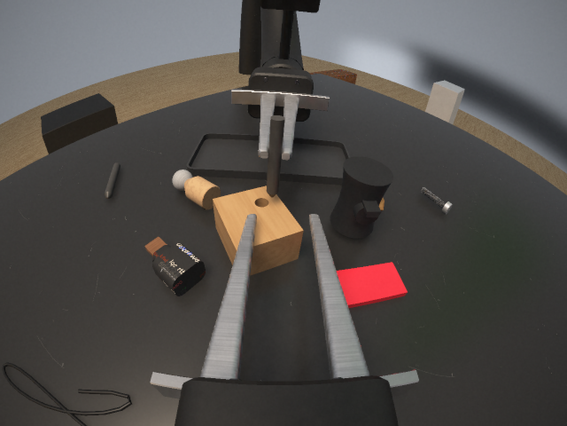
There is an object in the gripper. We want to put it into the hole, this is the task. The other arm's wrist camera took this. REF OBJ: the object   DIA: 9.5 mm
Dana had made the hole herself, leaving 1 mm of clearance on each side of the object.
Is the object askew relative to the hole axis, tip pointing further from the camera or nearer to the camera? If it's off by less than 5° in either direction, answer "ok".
ok
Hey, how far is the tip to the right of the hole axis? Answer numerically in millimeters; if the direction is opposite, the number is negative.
+8.0
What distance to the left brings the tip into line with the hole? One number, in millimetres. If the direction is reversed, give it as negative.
+8.0
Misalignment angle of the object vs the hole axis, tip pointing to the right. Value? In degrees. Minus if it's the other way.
0
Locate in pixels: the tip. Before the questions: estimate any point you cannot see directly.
[272, 196]
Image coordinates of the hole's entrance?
[261, 202]
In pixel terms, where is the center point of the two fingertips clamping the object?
[274, 155]
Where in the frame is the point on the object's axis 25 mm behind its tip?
[273, 170]
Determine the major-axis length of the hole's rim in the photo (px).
14 px
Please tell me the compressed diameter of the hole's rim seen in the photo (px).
9 px
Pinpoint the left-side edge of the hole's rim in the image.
[254, 202]
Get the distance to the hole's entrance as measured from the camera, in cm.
21.8 cm
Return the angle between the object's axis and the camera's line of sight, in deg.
51°
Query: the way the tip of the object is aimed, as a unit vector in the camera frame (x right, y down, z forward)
[-0.07, 0.75, 0.66]
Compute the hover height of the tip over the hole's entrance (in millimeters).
6.7 mm
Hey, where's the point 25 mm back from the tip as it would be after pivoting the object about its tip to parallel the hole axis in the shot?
[273, 170]
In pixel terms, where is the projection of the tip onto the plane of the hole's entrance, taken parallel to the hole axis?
[271, 203]
